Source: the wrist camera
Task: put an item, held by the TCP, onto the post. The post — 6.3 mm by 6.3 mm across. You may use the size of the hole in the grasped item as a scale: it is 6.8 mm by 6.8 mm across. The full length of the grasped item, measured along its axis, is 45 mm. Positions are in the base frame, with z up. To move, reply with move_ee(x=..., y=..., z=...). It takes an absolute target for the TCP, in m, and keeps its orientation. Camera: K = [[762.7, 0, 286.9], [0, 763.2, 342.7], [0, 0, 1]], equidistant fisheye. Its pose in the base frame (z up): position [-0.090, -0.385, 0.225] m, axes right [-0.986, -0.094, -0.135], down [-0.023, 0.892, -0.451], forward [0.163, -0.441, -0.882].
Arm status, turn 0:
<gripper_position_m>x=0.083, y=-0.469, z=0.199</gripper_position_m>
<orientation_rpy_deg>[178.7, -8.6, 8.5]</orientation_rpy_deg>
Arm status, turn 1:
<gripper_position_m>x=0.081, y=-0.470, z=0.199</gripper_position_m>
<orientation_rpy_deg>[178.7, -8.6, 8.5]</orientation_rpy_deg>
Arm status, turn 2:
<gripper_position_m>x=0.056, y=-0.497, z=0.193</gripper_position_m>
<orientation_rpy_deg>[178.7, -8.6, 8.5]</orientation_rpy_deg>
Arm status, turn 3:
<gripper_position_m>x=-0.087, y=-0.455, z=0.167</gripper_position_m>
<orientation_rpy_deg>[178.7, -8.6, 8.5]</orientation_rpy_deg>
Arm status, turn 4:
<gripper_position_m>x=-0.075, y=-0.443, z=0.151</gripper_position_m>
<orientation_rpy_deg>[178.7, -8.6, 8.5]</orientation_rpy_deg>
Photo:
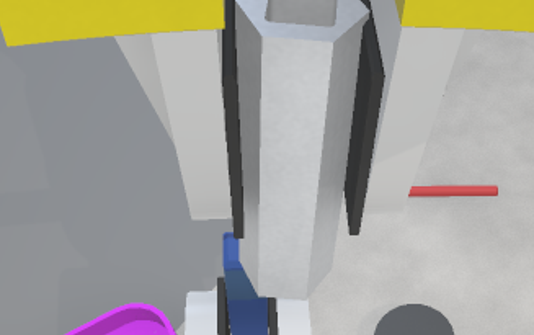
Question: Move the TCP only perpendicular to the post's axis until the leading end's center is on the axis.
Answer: move_ee(x=-0.069, y=-0.446, z=0.152)

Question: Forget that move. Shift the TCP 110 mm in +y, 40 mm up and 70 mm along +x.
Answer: move_ee(x=-0.005, y=-0.333, z=0.191)

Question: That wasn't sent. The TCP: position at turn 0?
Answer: x=0.083, y=-0.469, z=0.199

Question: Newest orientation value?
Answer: [178.7, -8.6, 8.5]
